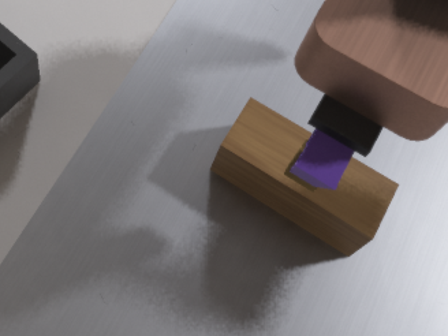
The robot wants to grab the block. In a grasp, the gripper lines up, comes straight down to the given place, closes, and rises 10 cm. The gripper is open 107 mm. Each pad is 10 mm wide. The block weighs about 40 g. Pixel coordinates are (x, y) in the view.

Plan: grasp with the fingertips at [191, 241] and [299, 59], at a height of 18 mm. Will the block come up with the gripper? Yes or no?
Yes
